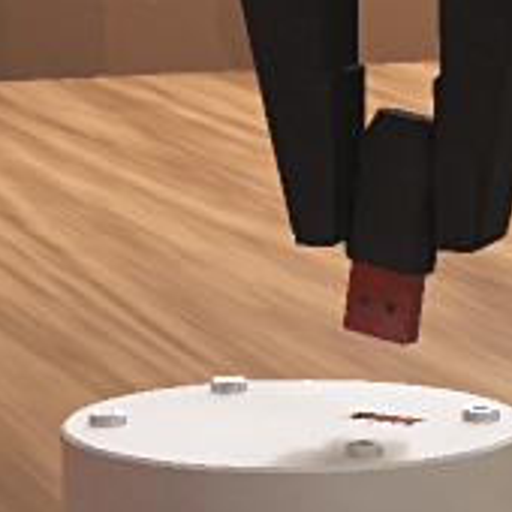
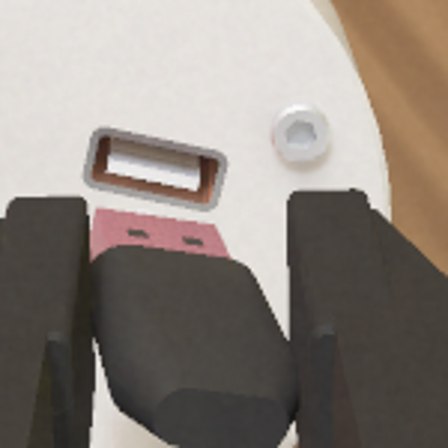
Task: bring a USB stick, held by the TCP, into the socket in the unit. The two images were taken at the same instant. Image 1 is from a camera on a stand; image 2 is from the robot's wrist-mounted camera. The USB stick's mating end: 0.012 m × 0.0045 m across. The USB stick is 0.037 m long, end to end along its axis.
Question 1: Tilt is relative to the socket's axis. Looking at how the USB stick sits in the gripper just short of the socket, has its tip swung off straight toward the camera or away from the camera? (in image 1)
Its tip has swung 4° away from the camera.
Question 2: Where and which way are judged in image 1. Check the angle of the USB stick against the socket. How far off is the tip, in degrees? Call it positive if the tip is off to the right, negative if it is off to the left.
-8°
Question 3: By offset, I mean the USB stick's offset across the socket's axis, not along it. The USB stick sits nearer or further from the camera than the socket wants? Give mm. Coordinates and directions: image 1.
Nearer, 2 mm.
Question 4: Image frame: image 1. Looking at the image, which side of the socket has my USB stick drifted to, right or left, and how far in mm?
Left, 1 mm
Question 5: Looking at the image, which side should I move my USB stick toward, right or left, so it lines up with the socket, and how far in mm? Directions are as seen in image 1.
Right, 1 mm
